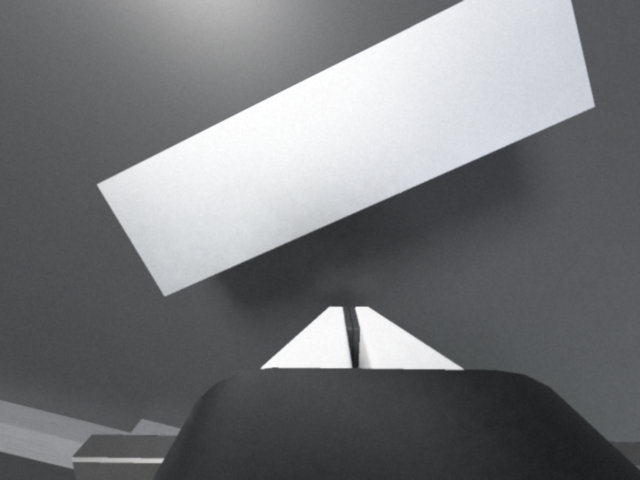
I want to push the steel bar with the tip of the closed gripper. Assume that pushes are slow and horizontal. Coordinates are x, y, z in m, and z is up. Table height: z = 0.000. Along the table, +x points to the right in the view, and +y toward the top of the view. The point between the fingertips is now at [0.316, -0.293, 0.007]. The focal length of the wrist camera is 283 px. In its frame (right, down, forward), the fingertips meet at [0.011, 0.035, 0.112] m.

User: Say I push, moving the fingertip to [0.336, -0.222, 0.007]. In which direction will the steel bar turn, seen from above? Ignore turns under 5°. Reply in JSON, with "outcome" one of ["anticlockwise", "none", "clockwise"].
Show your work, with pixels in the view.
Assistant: The push goes from [348, 327] to [414, 136].
In the view, it goes mostly up.
The center of mass is at [334, 152].
The push's line passes right of the center of mass.
Pushing up, right of the center of mass, turns it counterclockwise.
Answer: {"outcome": "anticlockwise"}

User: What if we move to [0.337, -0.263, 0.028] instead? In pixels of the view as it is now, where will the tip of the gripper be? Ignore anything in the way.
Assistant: [428, 273]
